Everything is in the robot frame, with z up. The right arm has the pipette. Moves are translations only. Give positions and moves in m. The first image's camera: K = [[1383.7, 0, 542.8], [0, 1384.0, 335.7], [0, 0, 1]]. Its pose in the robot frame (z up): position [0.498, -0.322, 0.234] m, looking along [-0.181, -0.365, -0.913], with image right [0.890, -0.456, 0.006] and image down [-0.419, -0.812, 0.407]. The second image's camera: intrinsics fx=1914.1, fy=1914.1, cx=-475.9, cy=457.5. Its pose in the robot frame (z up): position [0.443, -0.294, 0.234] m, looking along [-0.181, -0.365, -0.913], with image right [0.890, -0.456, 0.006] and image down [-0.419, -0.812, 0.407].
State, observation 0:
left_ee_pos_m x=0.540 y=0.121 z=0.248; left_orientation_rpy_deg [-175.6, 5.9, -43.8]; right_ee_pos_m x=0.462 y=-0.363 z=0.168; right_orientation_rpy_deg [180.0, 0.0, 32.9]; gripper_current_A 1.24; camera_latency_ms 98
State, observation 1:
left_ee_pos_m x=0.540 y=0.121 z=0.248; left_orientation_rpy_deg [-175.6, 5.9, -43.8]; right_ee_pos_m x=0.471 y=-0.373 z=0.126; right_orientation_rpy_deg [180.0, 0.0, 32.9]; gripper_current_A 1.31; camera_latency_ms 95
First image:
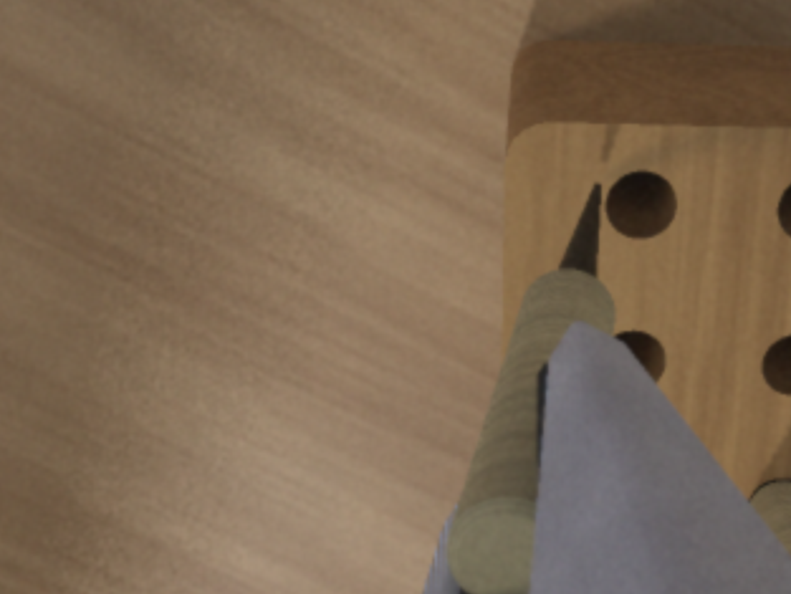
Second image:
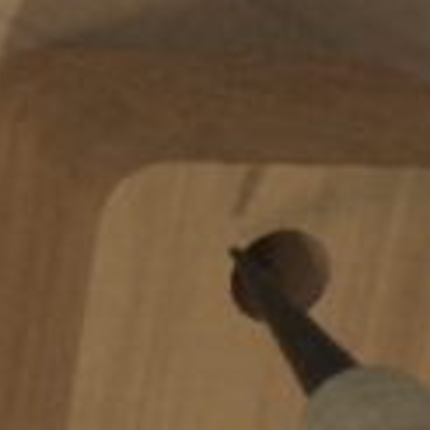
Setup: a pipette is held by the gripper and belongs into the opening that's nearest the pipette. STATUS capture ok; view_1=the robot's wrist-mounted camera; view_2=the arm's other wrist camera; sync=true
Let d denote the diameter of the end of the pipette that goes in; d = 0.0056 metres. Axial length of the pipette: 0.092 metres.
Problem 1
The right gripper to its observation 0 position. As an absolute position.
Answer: x=0.462 y=-0.363 z=0.168
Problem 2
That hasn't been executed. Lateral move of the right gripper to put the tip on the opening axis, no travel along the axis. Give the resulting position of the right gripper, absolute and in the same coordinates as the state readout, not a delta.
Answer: x=0.475 y=-0.379 z=0.126
